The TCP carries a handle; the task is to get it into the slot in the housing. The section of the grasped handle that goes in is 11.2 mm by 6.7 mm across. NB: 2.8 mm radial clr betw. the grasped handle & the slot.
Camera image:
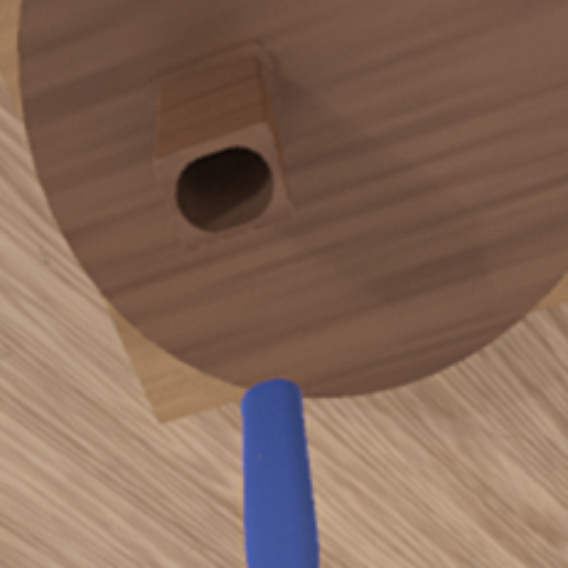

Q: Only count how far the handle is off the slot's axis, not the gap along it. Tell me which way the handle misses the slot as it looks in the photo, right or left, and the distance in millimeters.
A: Right, 4.9 millimeters
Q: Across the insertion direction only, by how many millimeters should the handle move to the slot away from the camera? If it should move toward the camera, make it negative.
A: -31.8 mm
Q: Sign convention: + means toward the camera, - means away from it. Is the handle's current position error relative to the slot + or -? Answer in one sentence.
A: The error is -.
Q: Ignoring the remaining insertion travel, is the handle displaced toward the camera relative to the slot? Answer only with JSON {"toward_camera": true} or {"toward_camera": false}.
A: {"toward_camera": false}
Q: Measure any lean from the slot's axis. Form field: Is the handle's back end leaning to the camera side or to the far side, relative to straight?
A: The back end leans 5° to the camera side.
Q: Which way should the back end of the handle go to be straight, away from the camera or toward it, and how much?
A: Away from the camera, 5 degrees.
